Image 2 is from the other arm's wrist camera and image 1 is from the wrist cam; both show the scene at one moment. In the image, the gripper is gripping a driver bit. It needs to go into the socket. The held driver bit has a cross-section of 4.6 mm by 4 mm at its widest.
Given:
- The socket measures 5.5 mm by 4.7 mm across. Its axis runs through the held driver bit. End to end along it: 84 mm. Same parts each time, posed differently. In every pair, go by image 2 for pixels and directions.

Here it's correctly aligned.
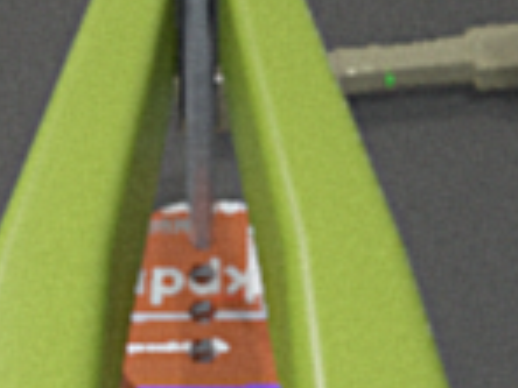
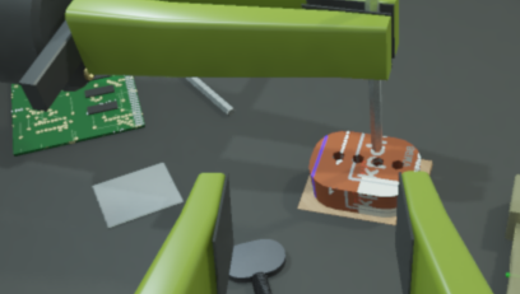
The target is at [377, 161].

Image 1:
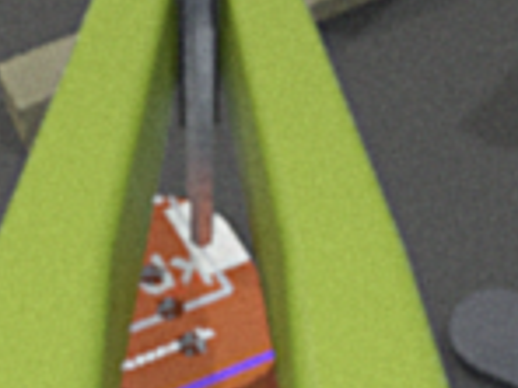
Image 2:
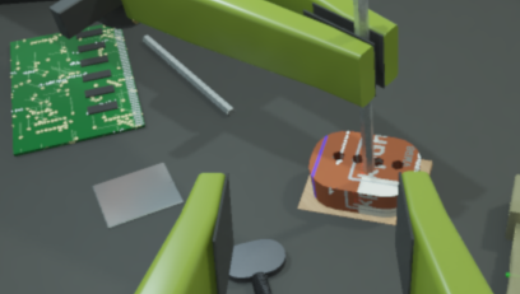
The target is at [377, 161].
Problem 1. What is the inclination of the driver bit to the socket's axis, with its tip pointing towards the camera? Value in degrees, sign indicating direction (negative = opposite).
0

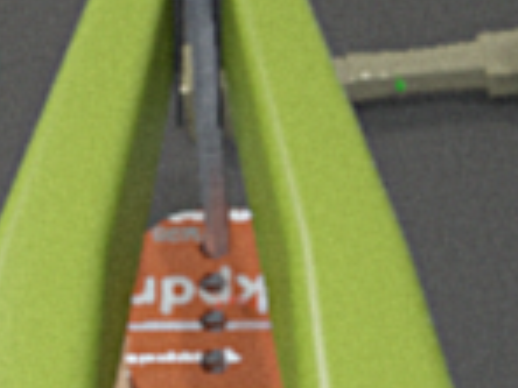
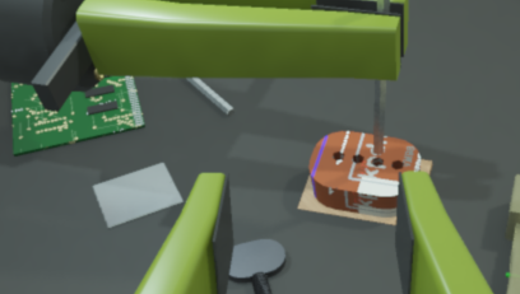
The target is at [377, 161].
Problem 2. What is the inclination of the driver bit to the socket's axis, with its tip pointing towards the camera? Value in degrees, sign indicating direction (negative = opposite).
+2

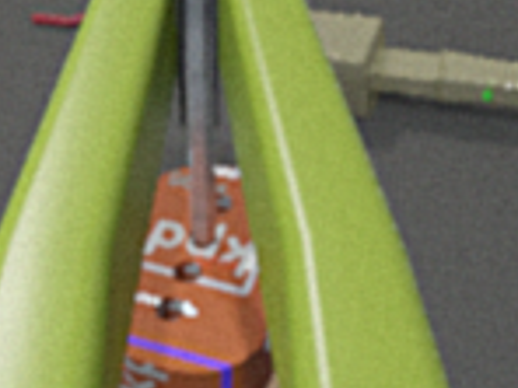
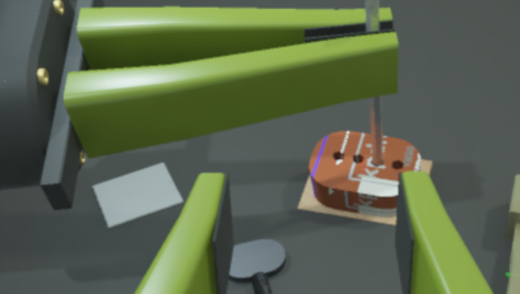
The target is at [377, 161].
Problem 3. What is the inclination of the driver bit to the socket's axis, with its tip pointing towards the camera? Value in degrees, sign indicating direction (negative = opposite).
0

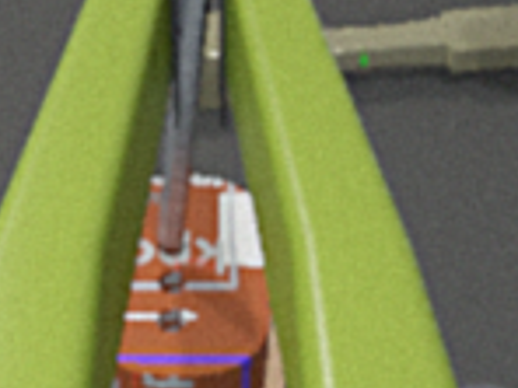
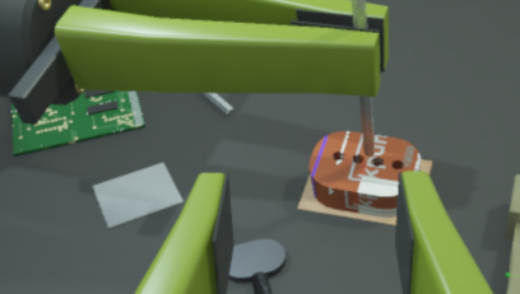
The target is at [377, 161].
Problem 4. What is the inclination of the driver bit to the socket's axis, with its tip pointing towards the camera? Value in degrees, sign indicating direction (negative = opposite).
-4

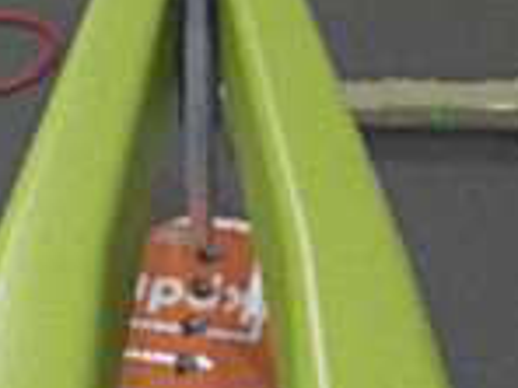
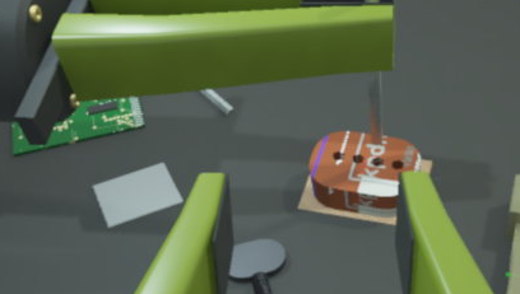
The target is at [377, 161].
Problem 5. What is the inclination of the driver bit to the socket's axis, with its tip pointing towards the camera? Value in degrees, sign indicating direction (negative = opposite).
0
